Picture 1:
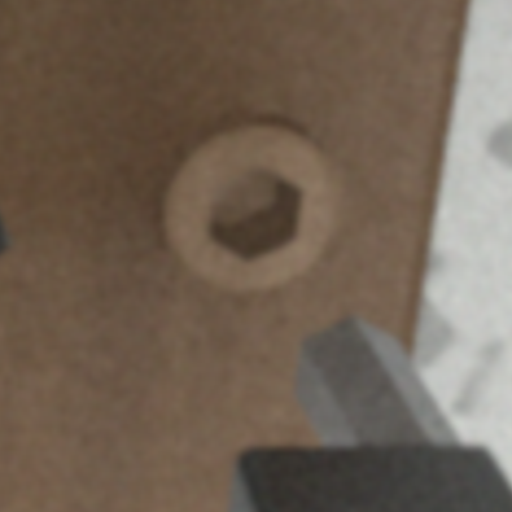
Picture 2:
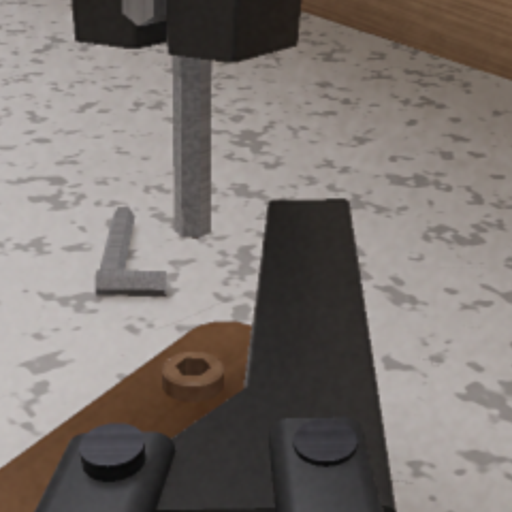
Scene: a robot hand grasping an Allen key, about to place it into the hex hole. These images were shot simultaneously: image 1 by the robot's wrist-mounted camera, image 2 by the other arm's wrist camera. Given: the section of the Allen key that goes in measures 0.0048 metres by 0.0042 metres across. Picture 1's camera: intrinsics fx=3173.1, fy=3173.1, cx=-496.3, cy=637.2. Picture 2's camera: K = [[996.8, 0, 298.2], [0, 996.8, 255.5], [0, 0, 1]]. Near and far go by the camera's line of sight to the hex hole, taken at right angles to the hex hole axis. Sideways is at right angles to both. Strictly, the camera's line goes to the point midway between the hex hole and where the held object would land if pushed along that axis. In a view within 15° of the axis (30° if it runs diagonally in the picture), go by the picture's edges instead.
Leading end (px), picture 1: [343, 363]
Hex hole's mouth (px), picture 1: [254, 214]
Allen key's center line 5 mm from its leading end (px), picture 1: [374, 414]
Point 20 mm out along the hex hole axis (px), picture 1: [340, 358]
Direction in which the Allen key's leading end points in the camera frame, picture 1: [-0.03, -0.50, 0.86]
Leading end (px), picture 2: [192, 233]
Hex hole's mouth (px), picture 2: [193, 366]
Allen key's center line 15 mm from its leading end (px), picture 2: [192, 120]
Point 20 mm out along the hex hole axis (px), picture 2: [192, 237]
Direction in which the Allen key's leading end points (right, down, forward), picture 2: [-0.04, 0.93, 0.37]
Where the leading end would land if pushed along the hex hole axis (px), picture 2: [193, 366]
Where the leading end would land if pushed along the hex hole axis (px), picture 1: [254, 214]
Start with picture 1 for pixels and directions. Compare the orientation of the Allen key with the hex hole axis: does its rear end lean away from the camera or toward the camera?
Away
